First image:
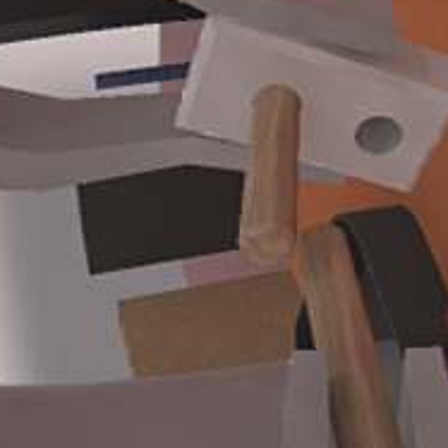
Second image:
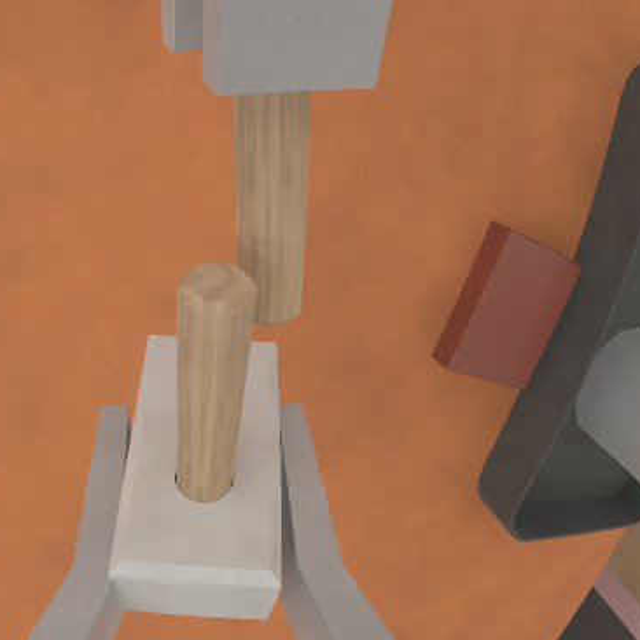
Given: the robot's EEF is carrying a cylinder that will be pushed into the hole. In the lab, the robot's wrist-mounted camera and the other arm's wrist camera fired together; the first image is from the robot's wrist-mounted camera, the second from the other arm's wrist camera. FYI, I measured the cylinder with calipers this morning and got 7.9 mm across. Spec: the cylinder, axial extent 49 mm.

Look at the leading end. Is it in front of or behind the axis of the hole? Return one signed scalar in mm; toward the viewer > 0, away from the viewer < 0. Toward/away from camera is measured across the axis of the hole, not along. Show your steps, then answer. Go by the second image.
The second image: leading end at [269, 311], hole at [211, 379]
The first image: leading end at [319, 239], hole at [378, 135]
Let g be the gap along the axis, d the offset away from the second image's camera, and s the offset to the right in the second image
s ≈ 7.1 mm
In the second image it looks 8.8 mm out along the axis: 0.66 g + 0.75 d - 0.04 s = 8.8
In the first image it looks -10.7 mm across the axis (right is positive): 0.86 d - 0.52 s = -10.7
Solving: g = 23.0 mm, d = -8.1 mm
=> 8.1
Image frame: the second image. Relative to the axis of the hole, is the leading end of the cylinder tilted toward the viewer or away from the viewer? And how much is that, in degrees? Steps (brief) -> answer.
Leading end at [269, 311]
20 mm back along its center line: [271, 157]
If it were straight, that would be at [288, 167]
The difference has a component of 10.5 px away from the viewer
At about 4.28 px/mm, that's 10.5 / 4.28 = 2.5 mm
Its back end leans asin(2.5 / 20) = 7° that way, so its leading end points toward the viewer
=> 7° toward
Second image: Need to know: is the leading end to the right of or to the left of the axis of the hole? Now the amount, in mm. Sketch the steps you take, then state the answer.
Leading end at [269, 311], hole at [211, 379]
Gap along the axis ≈ 23.1 mm
Pushed straight in, it lands at [251, 424]
Its miss has a component of 45.4 px to the right
Scale that way ≈ 6.39 px/mm
Offset = 45.4 / 6.39 = 7.1 mm
=> 7.1 mm right
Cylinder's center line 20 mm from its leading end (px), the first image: [342, 333]
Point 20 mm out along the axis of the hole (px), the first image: [386, 209]
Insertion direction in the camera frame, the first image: [-0.04, -0.70, 0.71]
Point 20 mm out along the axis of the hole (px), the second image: [217, 283]
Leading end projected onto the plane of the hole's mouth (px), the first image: [318, 150]
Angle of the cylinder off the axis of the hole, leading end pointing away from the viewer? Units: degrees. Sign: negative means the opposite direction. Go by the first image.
1
